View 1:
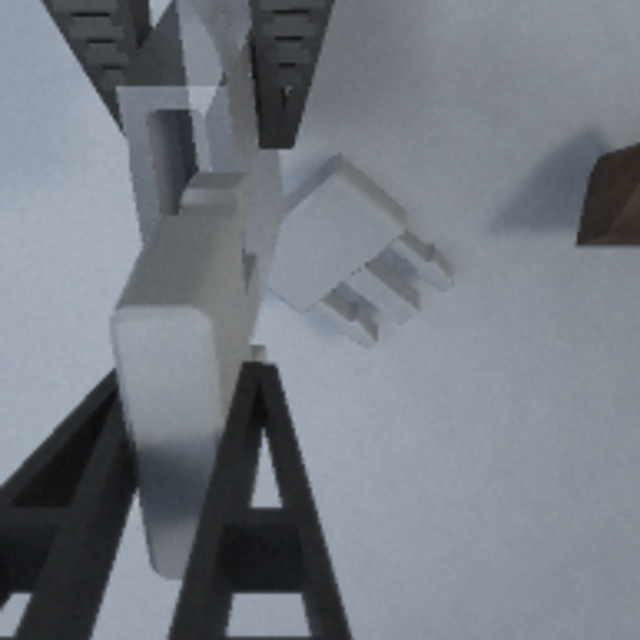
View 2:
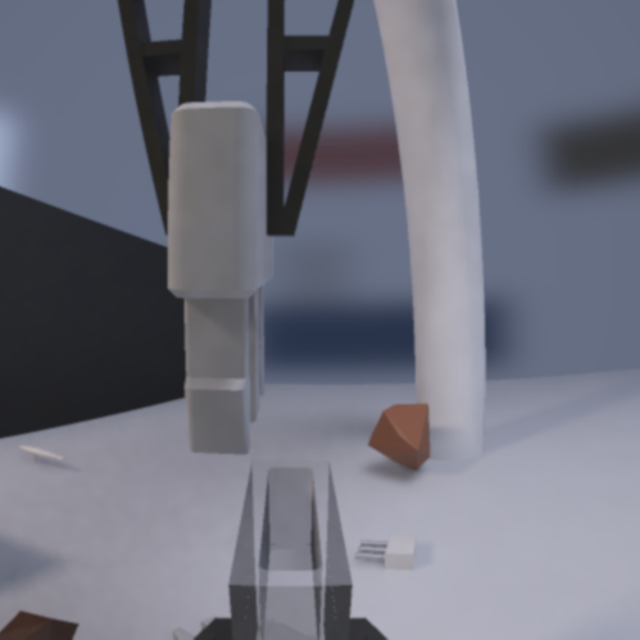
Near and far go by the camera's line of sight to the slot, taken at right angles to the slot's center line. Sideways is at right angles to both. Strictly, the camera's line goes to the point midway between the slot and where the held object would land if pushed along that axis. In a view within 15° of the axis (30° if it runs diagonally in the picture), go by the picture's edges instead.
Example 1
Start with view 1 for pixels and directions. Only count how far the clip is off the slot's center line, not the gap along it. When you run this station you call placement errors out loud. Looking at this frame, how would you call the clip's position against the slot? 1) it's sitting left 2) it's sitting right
2
